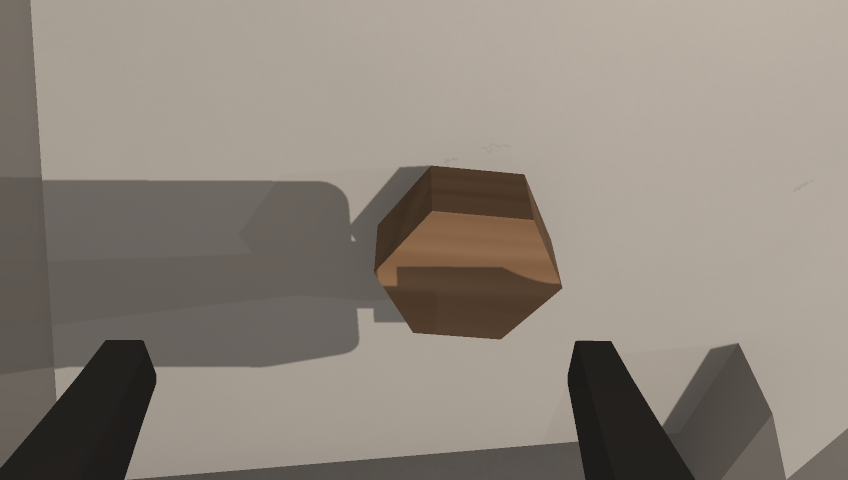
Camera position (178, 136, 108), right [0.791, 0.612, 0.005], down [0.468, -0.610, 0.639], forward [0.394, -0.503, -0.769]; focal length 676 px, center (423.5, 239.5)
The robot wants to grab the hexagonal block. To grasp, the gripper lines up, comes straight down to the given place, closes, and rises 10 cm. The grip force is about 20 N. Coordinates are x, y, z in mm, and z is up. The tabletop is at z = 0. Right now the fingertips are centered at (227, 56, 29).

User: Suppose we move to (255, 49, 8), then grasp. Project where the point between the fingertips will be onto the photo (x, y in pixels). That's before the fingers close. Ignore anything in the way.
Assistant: (453, 355)

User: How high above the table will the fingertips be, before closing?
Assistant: 8 mm

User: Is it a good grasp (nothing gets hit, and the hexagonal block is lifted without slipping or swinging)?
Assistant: No.
